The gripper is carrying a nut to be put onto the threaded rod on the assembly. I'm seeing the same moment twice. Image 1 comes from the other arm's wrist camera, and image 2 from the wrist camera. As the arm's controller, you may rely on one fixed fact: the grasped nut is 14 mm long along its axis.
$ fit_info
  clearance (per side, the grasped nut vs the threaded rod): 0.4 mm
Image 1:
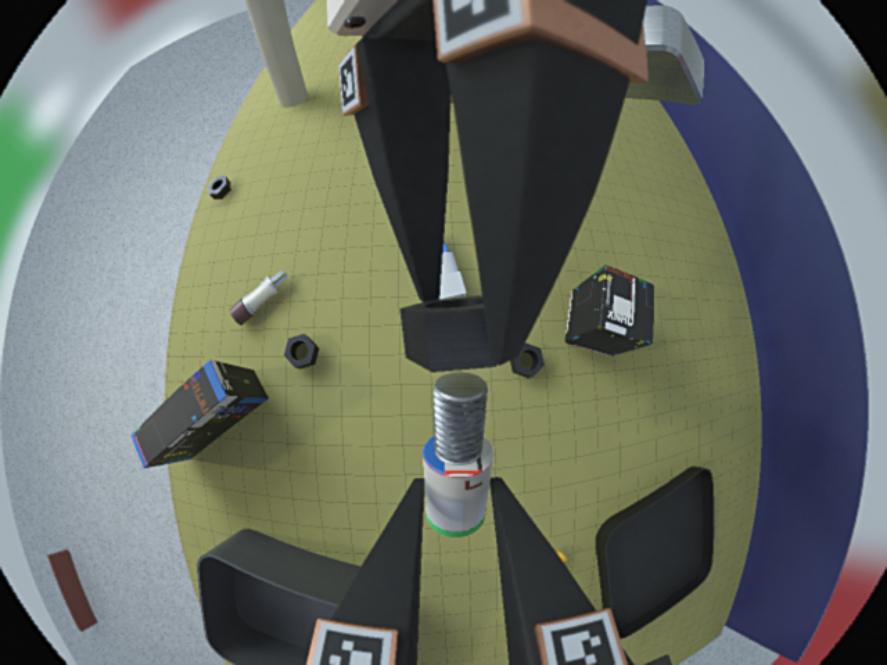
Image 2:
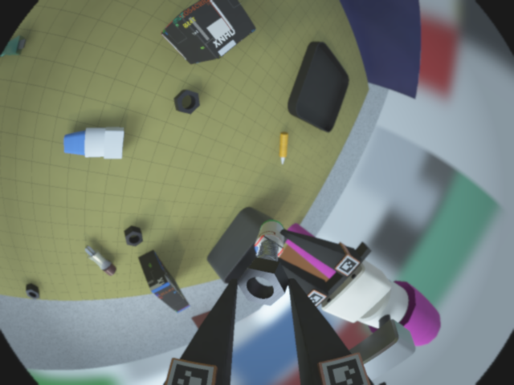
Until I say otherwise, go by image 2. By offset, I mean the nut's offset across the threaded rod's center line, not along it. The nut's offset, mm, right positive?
2.2 mm

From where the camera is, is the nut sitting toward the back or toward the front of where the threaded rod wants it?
back

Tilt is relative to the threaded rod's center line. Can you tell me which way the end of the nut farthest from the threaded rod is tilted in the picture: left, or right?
Left
